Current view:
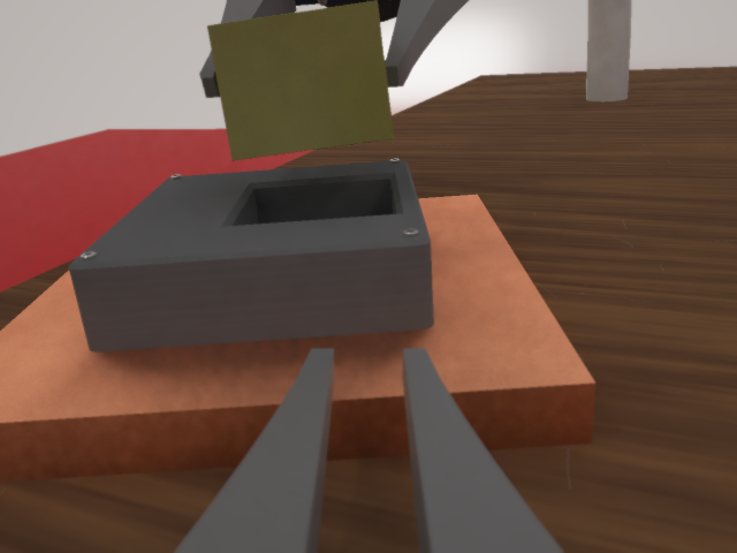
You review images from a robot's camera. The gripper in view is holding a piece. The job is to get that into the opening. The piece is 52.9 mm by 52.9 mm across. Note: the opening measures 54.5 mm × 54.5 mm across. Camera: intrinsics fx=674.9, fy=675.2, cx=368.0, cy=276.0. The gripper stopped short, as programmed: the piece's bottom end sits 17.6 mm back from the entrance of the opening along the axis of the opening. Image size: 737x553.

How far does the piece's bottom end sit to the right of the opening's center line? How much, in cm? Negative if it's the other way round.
0.3
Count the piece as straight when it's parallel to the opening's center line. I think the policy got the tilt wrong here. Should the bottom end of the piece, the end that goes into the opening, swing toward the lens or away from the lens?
away
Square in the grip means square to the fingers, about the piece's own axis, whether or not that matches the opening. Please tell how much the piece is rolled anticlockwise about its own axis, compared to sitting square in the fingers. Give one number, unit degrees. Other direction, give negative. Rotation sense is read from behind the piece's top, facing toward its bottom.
9
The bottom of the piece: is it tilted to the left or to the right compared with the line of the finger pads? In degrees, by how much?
5° right
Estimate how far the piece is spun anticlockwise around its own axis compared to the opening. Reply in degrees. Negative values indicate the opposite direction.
-1
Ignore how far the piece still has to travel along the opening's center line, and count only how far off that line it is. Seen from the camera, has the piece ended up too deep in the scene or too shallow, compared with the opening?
Too deep
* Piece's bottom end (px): (320, 143)
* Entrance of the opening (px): (317, 196)
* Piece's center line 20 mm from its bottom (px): (311, 86)
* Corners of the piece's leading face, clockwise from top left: (232, 160), (260, 147), (392, 129), (394, 138)
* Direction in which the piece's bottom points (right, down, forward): [0.13, 0.96, 0.26]
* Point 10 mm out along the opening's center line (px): (314, 169)
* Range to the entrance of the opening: 24.5 cm
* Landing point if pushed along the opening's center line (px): (324, 191)
